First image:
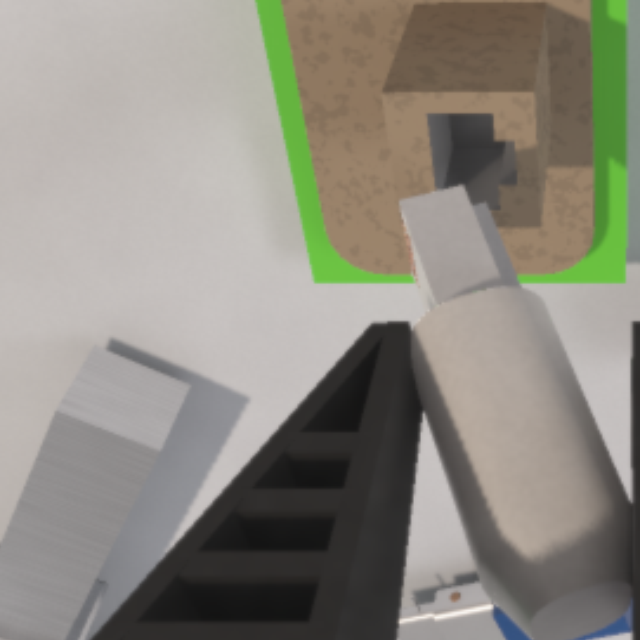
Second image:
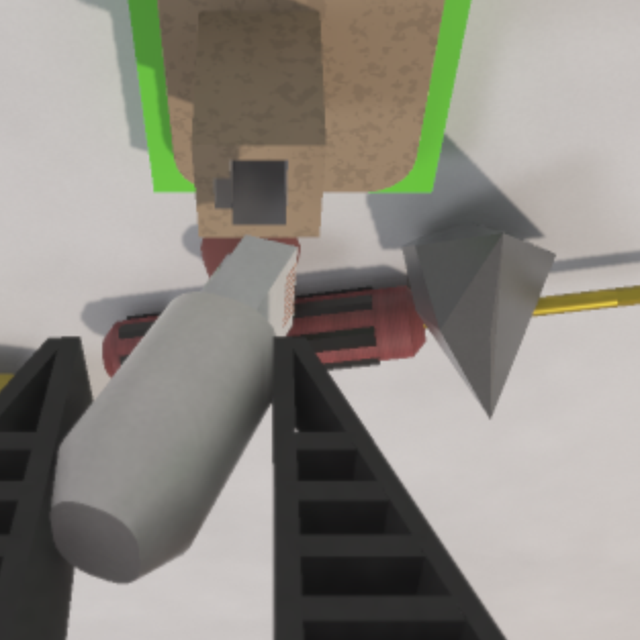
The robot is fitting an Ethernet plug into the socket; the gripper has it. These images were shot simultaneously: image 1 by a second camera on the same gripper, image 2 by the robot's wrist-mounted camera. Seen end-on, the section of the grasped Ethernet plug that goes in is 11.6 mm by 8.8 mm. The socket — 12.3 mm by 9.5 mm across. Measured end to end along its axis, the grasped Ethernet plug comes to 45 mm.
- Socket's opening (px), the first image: [464, 163]

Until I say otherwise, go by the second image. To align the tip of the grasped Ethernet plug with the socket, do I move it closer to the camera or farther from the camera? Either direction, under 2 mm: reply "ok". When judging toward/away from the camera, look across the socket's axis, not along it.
ok
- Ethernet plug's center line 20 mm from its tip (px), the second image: [205, 377]

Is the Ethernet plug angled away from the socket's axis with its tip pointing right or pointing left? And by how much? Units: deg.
21° right

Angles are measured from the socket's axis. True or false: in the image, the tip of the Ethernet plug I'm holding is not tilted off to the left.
True
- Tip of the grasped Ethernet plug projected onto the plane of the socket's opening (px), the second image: [270, 194]
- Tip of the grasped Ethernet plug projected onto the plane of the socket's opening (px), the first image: [451, 162]
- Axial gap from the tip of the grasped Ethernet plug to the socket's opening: 14 mm
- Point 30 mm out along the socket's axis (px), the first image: [430, 320]
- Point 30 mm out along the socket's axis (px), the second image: [258, 387]
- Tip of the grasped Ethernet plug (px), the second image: [270, 279]
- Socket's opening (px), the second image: [259, 193]
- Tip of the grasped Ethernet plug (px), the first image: [436, 229]

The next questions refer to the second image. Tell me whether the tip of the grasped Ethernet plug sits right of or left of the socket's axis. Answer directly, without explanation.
Right
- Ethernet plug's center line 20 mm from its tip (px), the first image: [493, 379]

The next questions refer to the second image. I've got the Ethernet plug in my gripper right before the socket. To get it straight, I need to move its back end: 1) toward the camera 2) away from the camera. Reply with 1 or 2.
2
